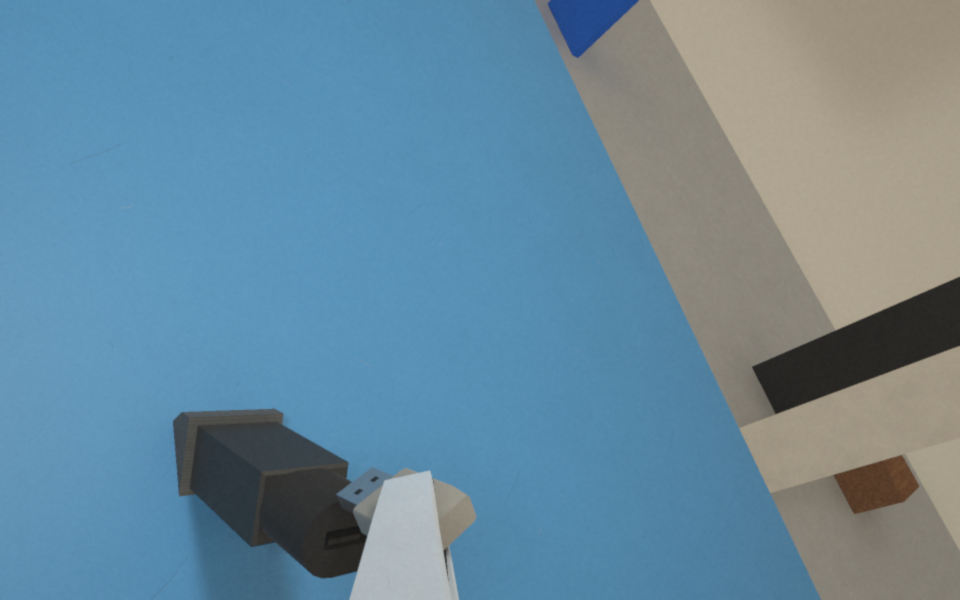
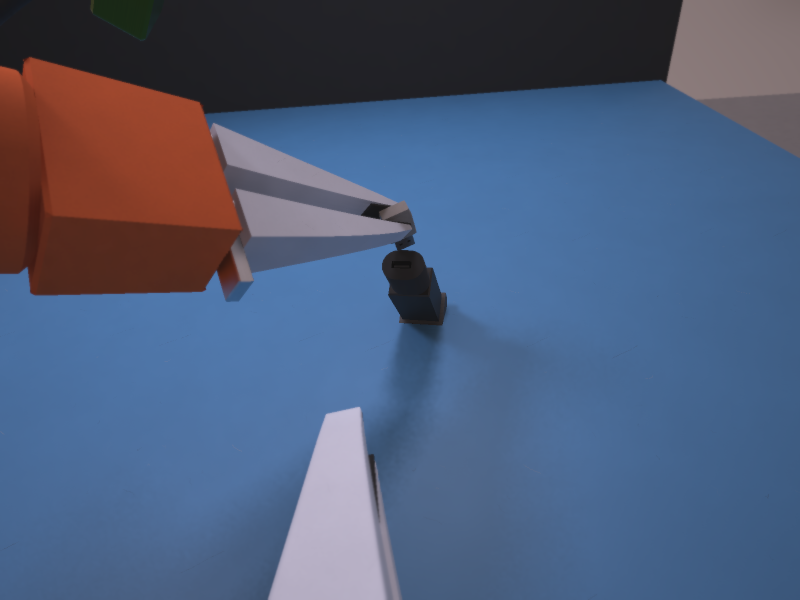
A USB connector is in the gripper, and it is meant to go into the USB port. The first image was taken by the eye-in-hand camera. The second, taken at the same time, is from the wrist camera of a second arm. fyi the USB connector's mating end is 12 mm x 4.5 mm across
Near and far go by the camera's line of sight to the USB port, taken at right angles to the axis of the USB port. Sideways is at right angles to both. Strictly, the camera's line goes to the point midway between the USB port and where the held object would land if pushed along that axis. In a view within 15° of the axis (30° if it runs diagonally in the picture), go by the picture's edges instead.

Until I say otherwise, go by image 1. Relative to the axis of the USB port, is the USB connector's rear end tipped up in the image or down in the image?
up

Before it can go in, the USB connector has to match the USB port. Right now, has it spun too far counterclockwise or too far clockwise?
counterclockwise

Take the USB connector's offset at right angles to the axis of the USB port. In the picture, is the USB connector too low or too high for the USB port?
It's too high in the picture.

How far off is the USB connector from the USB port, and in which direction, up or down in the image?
12 mm up
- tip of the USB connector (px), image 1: (357, 486)
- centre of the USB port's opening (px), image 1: (346, 537)
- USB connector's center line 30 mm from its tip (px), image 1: (430, 520)
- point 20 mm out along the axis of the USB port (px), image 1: (390, 569)
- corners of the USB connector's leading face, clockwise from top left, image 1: (335, 494), (372, 466), (377, 480), (341, 508)
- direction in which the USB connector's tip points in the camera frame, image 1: [-0.69, -0.04, 0.72]
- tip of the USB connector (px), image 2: (405, 245)
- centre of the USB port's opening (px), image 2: (401, 264)
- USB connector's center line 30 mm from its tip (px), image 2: (395, 216)
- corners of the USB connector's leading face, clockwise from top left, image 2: (395, 246), (412, 238), (415, 243), (397, 251)
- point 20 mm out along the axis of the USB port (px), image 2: (394, 249)
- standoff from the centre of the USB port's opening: 1 mm
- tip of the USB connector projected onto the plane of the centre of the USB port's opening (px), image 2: (405, 245)
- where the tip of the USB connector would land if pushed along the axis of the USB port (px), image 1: (356, 486)

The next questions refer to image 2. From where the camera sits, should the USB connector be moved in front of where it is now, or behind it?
in front

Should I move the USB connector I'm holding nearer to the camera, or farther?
I should move it nearer.

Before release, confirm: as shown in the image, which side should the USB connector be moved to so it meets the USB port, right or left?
Left

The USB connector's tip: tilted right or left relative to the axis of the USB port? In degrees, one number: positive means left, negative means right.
2.1

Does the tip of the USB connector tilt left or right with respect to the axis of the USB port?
left
